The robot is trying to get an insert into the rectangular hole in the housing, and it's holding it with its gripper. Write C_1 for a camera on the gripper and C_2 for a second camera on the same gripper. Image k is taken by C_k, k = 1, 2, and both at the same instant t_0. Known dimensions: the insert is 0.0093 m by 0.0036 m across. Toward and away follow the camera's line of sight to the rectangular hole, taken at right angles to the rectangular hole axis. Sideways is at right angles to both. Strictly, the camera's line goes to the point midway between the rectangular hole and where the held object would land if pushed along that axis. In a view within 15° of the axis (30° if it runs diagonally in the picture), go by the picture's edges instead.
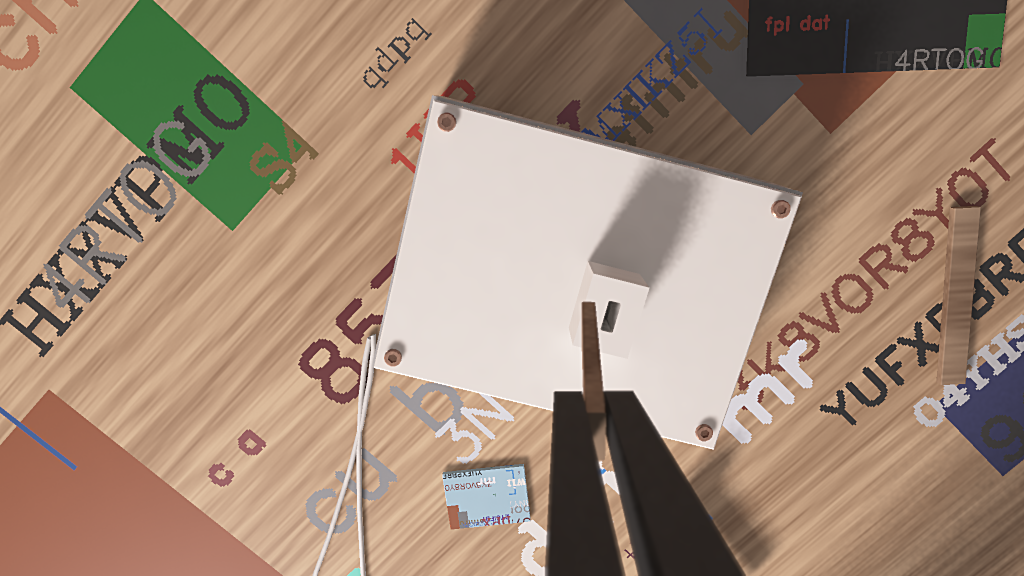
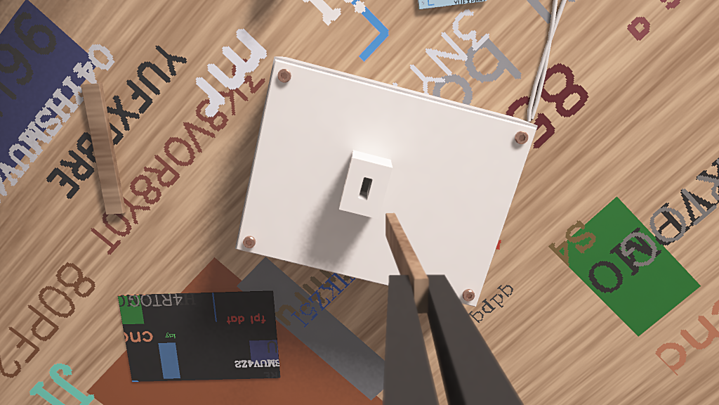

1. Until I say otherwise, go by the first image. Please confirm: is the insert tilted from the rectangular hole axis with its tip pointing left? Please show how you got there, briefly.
Tip at (588, 318)
50 mm back along its center line: (592, 398)
If it were straight, that would be at (611, 390)
The difference has a component of 20.4 px left
At about 5.1 px/mm, that's 20.4 / 5.1 = 4.0 mm
Its tail end leans asin(4.0 / 50) = 5° that way, so its tip points right
Answer: no
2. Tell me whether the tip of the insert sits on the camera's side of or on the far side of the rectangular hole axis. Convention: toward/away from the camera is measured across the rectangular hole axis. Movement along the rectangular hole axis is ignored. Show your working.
The first image: tip at (588, 318), rectangular hole at (610, 316)
The second image: tip at (390, 225), rectangular hole at (365, 188)
Let g be the gap along the axis, d the offset away from the first image's camera, and s the offset to the right in the first image
s ≈ -6.0 mm
In the first image it looks -1.8 mm out along the axis: 0.3 g + 0.95 d + 0.04 s = -1.8
In the second image it looks 13.4 mm out along the axis: 0.24 g - 0.9 d + 0.36 s = 13.4
Solving: g = 26.9 mm, d = -10.1 mm
Answer: camera's side
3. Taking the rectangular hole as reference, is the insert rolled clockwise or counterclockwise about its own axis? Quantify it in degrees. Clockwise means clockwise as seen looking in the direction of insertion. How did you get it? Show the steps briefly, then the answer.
Across its tip, its midline runs from (581, 318) to (595, 318)
Matched to the rectangular hole, that would run from (581, 317) to (595, 320)
So it's rolled about 15° counterclockwise
Answer: 15° counterclockwise
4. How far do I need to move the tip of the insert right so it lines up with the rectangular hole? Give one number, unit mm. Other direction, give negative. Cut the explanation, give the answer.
+6.0
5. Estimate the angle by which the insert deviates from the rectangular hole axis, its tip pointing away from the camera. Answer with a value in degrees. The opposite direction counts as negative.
0
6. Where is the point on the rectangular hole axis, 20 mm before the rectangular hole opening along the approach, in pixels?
(619, 337)
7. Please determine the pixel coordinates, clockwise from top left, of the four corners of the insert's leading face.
(581, 301), (595, 301), (595, 335), (581, 335)
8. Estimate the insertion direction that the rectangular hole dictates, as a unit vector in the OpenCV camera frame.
[0.00, -0.24, 0.97]
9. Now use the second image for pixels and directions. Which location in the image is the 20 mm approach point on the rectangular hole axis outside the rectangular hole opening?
(365, 201)
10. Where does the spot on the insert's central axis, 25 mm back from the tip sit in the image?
(399, 245)
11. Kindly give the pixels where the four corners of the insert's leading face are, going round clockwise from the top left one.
(385, 213), (395, 212), (395, 236), (385, 237)
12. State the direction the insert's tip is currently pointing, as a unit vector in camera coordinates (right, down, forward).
[-0.06, -0.23, 0.97]
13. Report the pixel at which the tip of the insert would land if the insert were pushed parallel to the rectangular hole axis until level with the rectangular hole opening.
(387, 205)
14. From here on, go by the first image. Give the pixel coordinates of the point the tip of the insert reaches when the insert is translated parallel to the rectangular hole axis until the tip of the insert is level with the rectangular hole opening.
(579, 293)
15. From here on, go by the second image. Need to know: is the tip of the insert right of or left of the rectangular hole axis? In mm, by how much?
9.3 mm right
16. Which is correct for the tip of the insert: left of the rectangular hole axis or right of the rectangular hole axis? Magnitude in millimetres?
9.3 mm right
